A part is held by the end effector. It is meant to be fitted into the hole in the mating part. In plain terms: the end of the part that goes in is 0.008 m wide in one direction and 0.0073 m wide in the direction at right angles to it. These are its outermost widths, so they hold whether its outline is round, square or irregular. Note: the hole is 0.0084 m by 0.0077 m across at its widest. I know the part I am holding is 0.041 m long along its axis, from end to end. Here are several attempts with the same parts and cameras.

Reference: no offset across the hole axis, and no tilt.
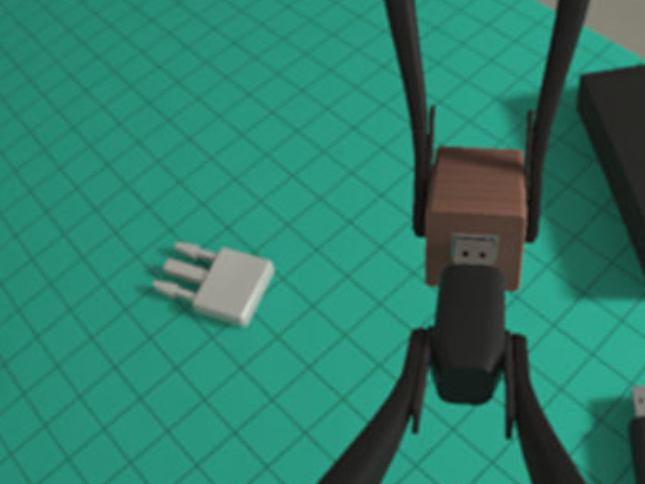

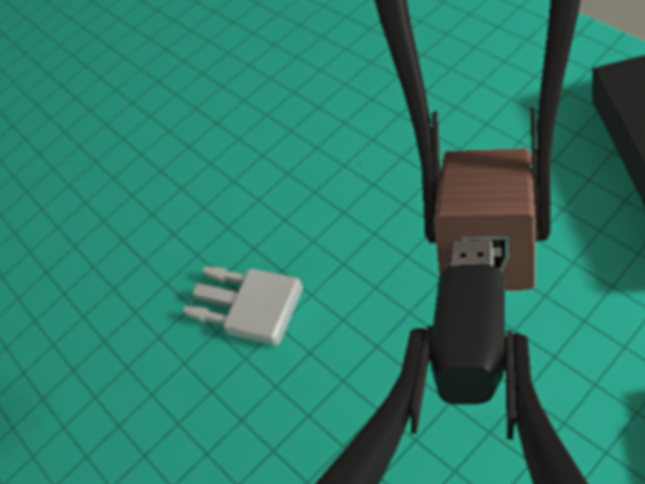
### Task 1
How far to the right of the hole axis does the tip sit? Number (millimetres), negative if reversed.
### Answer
-2.5
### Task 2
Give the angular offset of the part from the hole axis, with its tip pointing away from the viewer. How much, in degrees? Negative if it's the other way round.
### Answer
0
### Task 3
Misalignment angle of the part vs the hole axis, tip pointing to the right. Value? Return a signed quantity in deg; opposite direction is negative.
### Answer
0
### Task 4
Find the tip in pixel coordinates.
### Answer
(474, 253)
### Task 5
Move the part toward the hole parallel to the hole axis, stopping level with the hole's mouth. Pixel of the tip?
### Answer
(474, 253)

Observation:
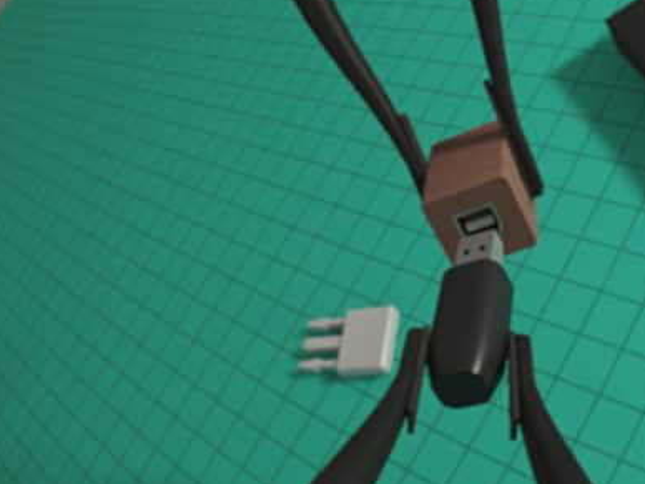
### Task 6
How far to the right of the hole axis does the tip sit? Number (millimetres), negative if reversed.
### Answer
+1.1
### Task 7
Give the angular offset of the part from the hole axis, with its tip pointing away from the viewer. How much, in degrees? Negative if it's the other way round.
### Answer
-4
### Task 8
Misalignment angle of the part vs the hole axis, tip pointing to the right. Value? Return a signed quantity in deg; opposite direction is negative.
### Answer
+4
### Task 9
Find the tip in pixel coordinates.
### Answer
(484, 246)
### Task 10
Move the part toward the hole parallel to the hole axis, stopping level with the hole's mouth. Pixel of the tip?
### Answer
(485, 218)

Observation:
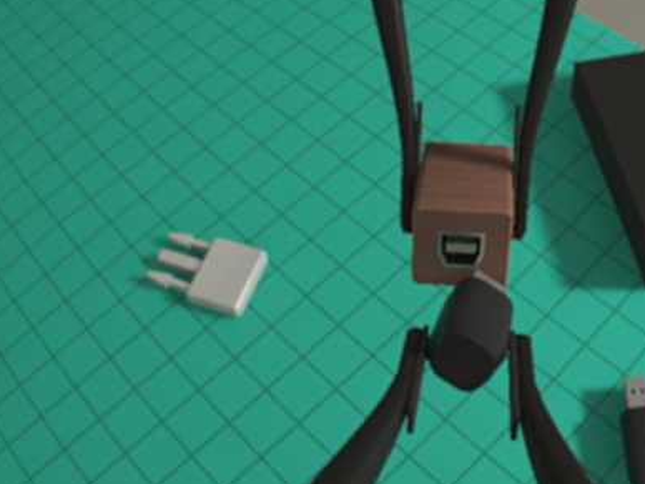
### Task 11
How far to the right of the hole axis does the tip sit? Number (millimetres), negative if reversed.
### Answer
+5.3
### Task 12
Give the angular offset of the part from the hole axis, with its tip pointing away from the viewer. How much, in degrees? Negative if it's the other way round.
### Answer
+21
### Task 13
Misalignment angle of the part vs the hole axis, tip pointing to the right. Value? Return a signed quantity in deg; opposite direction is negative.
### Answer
+5
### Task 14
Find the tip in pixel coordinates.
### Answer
(483, 291)
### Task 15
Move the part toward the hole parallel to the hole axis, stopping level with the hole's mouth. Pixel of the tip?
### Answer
(483, 286)

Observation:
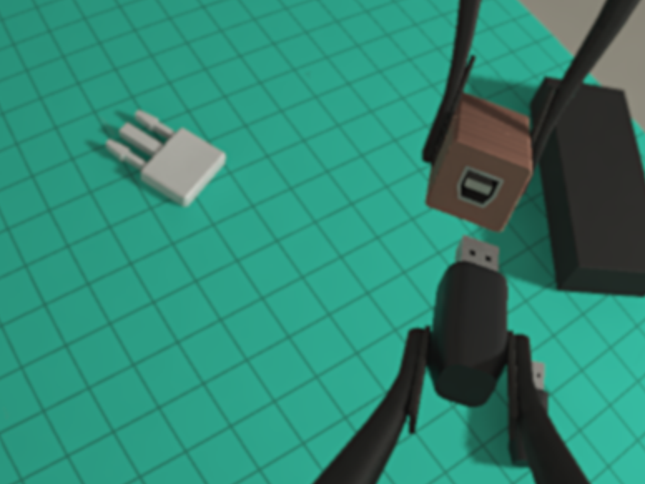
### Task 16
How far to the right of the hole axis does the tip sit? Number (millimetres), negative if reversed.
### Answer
0.0
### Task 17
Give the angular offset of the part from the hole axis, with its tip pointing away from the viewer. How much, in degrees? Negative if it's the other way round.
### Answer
0
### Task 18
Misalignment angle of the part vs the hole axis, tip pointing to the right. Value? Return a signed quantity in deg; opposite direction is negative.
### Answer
0
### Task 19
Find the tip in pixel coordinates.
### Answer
(474, 253)
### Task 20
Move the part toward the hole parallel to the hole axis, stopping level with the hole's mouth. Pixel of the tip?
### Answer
(477, 187)

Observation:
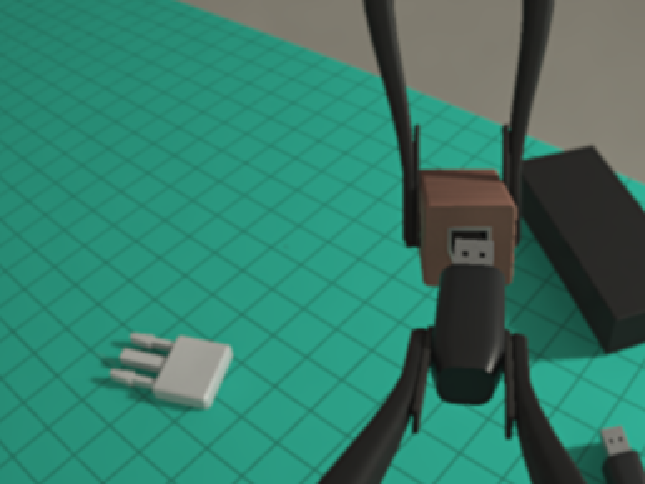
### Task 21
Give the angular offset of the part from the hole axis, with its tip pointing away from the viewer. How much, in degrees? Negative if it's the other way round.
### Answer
-10
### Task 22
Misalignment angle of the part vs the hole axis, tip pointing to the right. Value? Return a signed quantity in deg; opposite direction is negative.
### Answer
+12
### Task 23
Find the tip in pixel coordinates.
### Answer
(473, 253)
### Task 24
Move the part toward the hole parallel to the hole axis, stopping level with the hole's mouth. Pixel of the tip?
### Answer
(467, 233)
